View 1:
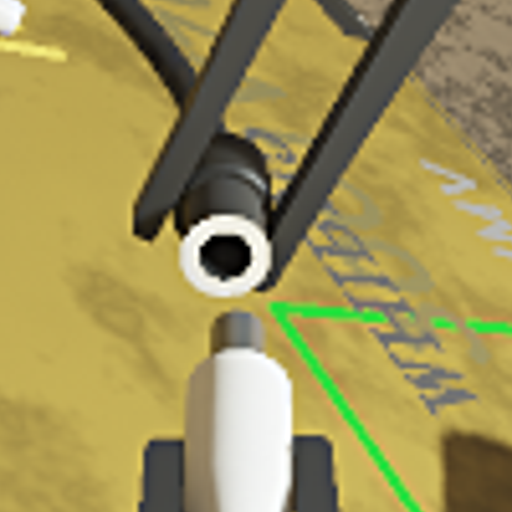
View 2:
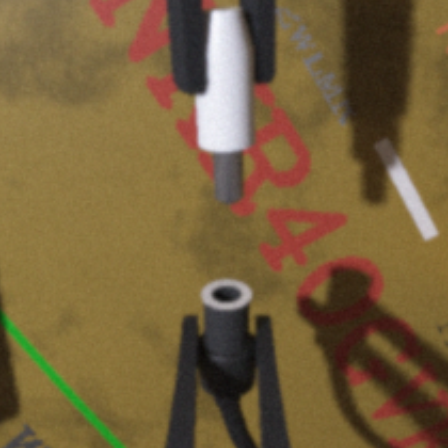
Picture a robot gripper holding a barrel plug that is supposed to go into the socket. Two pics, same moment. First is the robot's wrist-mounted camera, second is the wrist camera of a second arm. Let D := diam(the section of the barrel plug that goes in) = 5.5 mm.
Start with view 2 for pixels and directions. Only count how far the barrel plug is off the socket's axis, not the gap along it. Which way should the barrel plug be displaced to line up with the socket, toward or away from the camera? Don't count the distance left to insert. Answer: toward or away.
away

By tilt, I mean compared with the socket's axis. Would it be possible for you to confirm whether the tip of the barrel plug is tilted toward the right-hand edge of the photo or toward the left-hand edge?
It is tilted toward the right-hand edge.

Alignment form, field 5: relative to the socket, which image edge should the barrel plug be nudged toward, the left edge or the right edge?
Left edge

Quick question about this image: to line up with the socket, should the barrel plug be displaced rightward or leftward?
It should be displaced leftward.

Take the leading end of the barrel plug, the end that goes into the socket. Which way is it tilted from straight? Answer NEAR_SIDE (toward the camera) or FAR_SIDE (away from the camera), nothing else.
NEAR_SIDE

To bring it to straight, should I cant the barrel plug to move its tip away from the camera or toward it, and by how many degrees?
Tip away from the camera, 7°
